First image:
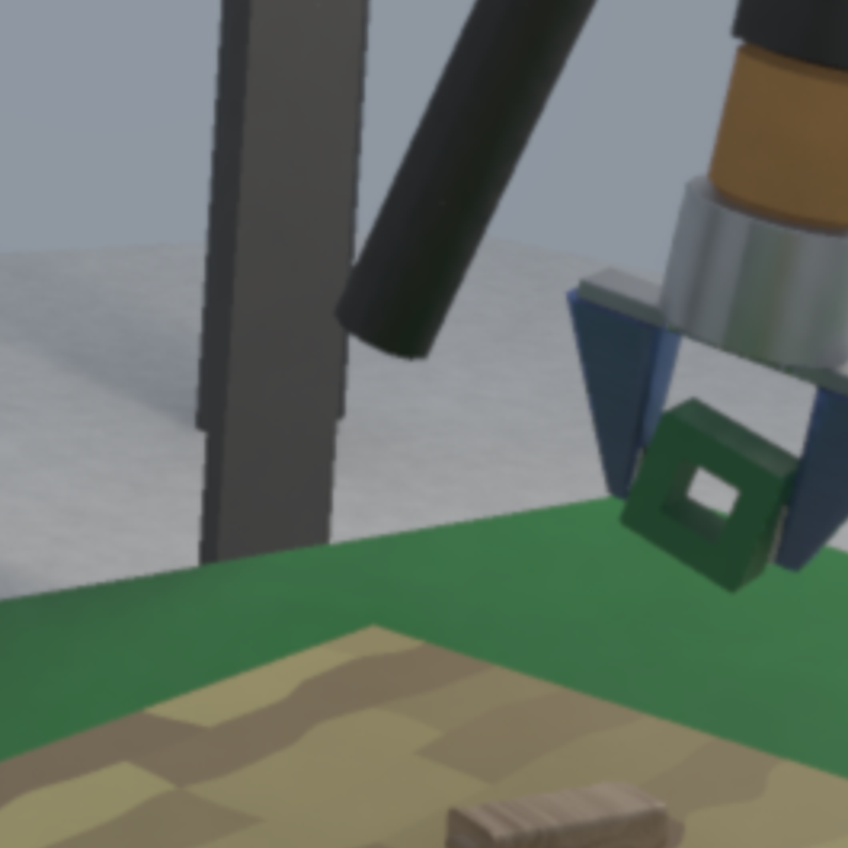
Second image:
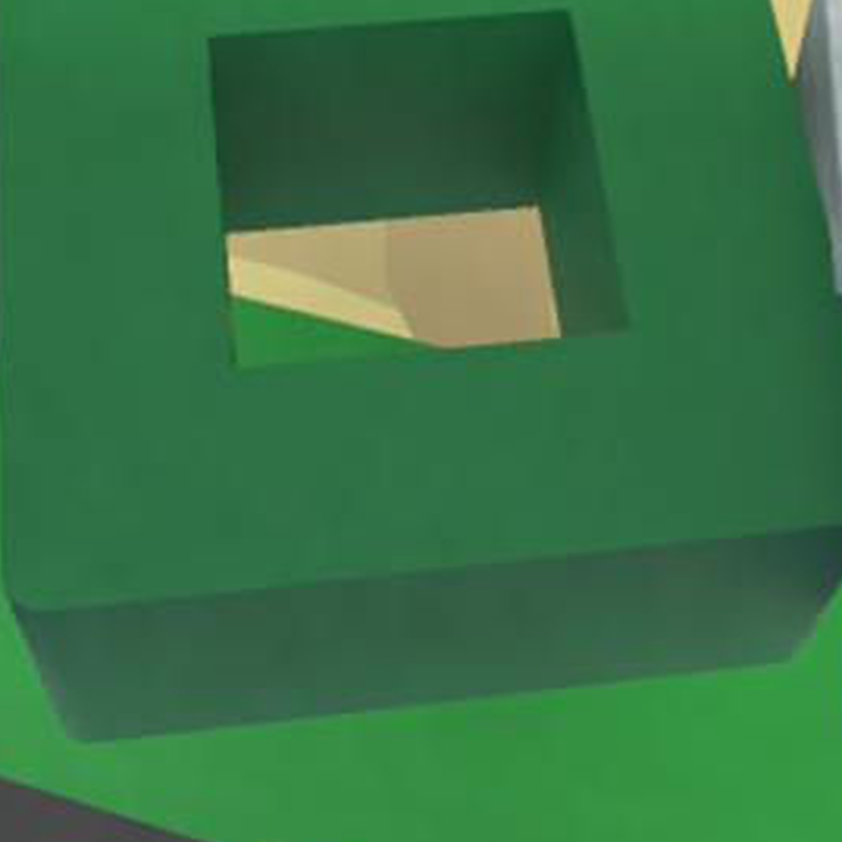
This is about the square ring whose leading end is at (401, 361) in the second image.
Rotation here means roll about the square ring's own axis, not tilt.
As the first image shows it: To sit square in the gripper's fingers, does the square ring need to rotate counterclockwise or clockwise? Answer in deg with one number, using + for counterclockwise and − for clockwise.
9

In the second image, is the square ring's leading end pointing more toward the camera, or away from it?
away

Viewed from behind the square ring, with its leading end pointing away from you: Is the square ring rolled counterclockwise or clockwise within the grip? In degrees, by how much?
counterclockwise, 9 deg

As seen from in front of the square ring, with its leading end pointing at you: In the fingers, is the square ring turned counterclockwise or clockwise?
clockwise

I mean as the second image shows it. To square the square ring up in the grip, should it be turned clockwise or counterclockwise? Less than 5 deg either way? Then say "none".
clockwise
